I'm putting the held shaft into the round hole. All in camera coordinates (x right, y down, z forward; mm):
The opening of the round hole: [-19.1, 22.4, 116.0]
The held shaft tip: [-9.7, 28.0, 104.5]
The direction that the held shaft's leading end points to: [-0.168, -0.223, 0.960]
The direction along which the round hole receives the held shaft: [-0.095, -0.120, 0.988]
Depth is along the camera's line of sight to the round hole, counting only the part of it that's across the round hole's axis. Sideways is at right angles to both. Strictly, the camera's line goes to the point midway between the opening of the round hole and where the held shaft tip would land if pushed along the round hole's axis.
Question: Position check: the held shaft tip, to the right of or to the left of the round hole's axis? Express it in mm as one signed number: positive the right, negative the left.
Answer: 8.7
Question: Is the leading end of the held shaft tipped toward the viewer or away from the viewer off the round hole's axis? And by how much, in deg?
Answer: toward, 5.6°
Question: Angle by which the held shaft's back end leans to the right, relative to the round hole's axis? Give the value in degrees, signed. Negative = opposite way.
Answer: 4.9
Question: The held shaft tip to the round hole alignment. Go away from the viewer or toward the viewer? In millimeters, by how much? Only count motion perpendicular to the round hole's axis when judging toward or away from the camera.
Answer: toward, 3.3 mm
